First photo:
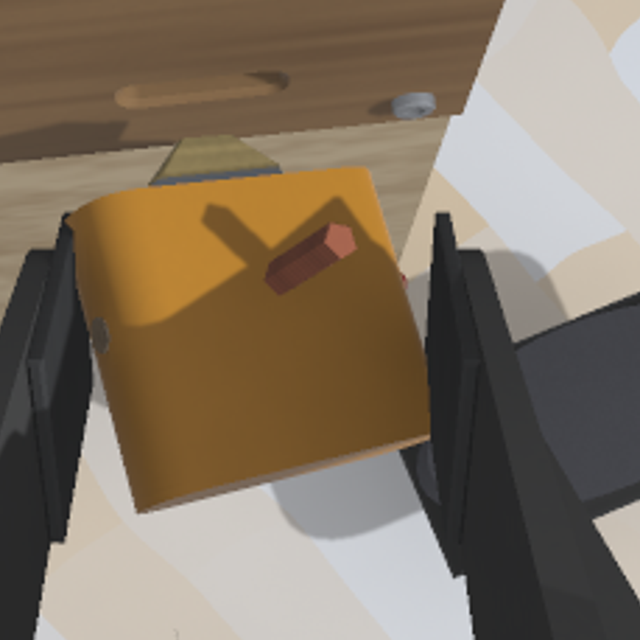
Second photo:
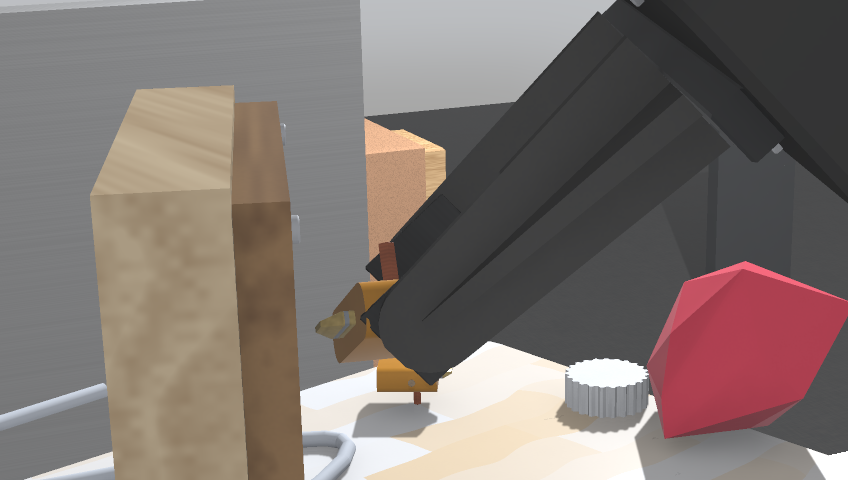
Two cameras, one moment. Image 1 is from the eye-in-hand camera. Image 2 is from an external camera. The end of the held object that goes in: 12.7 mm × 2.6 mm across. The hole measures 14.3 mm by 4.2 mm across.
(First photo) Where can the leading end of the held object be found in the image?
(204, 138)
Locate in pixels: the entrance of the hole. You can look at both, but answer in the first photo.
(202, 90)
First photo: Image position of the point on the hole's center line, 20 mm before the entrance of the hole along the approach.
(225, 308)
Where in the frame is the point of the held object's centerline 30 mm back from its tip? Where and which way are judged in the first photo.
(299, 470)
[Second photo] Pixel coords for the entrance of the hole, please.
(291, 333)
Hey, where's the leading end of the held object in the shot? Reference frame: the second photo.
(317, 327)
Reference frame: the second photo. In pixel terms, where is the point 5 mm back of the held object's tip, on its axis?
(344, 324)
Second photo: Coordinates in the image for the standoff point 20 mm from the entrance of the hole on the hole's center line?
(400, 326)
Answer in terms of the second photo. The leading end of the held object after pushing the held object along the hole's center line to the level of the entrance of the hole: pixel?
(290, 328)
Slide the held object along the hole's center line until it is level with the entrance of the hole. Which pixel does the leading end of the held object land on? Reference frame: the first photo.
(199, 86)
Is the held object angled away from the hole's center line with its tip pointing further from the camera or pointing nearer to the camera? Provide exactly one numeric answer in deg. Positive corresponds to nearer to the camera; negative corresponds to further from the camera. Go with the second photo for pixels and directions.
10
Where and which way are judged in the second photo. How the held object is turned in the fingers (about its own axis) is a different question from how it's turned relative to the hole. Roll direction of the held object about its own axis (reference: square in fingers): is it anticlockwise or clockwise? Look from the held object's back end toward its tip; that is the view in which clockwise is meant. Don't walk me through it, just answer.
Clockwise
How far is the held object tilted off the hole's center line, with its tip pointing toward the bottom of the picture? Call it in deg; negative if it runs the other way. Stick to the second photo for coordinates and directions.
1
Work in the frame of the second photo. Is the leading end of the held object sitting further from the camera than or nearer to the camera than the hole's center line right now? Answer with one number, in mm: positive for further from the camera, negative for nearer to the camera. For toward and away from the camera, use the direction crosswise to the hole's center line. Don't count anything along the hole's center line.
-0.5
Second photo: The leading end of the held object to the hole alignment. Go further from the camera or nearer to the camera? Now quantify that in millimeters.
Further, 0.5 mm
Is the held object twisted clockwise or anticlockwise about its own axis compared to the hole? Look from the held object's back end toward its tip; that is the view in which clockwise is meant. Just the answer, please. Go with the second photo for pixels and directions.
Clockwise
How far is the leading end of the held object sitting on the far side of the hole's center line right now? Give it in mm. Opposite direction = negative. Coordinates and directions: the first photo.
-0.9
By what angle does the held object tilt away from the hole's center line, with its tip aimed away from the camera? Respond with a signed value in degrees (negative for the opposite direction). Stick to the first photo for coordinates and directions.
-2
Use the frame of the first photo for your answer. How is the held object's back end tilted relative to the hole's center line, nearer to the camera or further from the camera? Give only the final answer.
Further
